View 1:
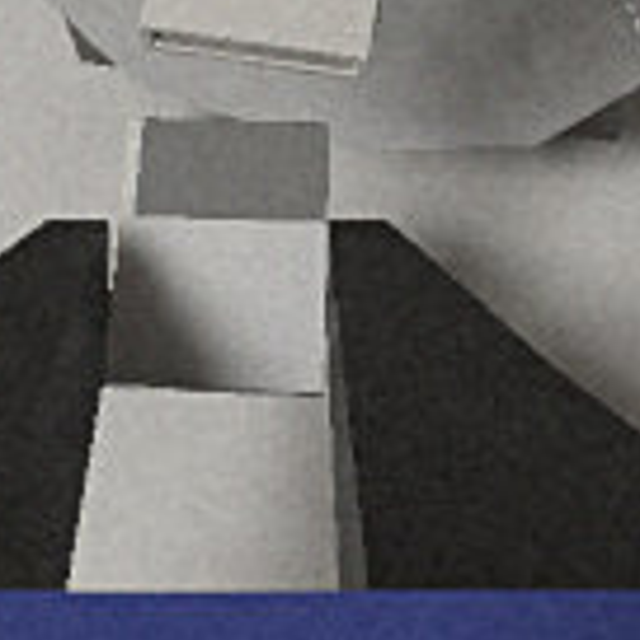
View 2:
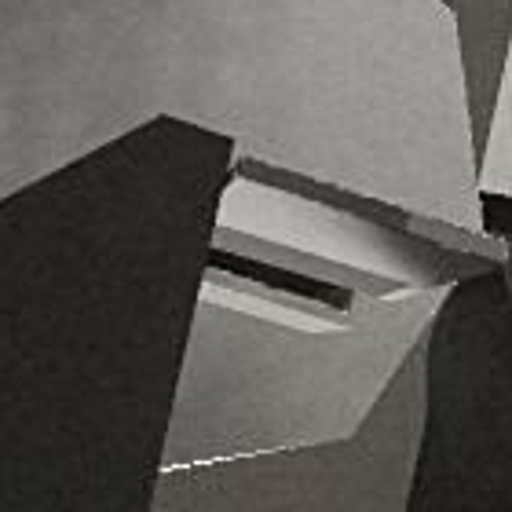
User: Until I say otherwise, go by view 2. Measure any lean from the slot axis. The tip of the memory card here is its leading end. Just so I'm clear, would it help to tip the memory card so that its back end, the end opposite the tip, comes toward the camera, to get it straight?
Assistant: No
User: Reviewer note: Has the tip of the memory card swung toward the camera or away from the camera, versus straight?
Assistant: The tip has swung 7° away from the camera.
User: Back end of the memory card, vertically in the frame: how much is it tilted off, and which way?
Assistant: 4°, up
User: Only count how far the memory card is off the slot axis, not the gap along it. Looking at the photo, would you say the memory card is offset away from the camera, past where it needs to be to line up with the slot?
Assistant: Yes
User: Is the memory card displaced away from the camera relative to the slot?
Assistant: Yes
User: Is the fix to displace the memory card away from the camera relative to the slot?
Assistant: No
